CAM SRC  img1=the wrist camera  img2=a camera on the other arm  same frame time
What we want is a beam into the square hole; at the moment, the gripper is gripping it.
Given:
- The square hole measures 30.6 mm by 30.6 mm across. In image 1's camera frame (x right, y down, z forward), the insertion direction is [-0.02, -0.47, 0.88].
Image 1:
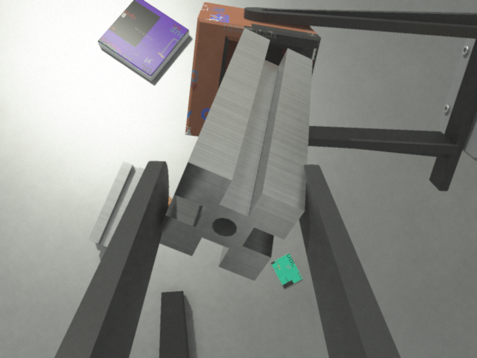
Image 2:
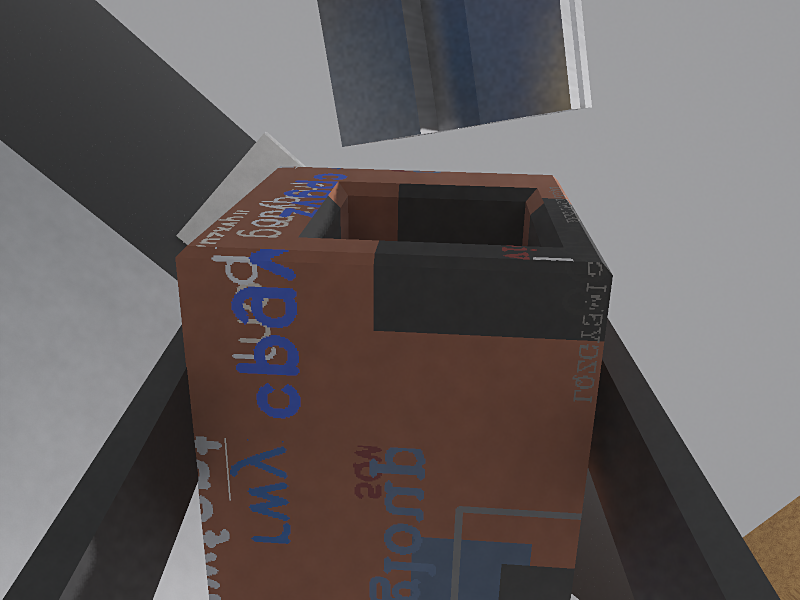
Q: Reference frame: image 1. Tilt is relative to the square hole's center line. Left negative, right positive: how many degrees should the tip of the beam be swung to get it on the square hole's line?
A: -12°

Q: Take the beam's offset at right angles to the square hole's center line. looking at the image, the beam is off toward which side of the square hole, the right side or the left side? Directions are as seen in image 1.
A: the right side

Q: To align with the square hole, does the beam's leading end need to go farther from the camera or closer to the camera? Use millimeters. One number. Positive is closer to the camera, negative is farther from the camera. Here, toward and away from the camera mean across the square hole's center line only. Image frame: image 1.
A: -5

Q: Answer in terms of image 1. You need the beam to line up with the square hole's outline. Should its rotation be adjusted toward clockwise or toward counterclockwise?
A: It should be adjusted toward counterclockwise.

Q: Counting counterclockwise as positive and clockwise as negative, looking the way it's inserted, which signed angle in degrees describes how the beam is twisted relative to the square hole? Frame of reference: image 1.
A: -14°

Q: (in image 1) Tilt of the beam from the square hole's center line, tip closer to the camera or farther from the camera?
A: Closer

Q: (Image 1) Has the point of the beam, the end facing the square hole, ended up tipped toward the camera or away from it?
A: Toward the camera

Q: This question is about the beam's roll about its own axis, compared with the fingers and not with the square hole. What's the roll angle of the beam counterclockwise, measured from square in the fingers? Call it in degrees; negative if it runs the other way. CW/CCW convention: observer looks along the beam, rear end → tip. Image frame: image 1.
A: -21

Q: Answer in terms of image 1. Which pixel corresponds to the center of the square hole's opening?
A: [258, 80]

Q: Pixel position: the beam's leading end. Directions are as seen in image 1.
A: [263, 75]

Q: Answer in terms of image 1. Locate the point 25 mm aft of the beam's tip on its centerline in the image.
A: [256, 103]

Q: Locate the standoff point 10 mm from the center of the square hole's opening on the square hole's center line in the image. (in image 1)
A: [259, 87]

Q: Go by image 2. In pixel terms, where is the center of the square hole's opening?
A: [433, 209]

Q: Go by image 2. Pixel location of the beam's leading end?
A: [477, 125]

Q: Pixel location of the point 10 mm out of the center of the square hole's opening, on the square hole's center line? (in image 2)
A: [436, 143]

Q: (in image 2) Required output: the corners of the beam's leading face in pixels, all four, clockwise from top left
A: [342, 147], [571, 109], [591, 107], [411, 137]

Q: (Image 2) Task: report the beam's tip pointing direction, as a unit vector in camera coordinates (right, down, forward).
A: [0.16, 0.97, 0.21]

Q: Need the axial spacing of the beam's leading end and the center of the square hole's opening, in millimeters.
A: 13

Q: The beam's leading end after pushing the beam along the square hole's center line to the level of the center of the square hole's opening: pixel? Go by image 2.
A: [472, 211]

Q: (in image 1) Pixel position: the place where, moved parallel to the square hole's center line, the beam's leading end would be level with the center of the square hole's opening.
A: [261, 68]

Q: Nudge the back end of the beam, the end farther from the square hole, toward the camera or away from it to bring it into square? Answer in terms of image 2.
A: Toward the camera
